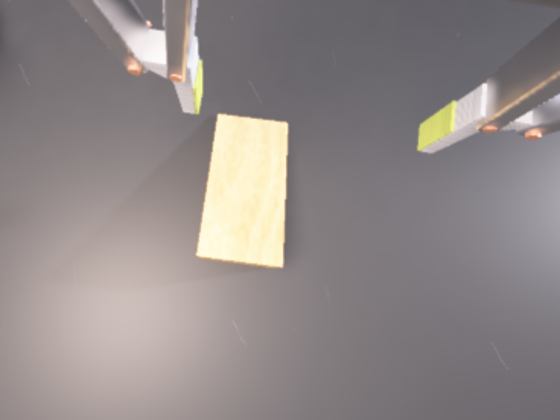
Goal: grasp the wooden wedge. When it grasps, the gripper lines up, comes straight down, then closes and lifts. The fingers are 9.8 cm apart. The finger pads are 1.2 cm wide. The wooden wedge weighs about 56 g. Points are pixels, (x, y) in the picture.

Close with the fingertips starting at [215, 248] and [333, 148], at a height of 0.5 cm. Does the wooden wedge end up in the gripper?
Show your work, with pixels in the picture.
Way in: a finger hits the wooden wedge at [221, 255].
Answer: No
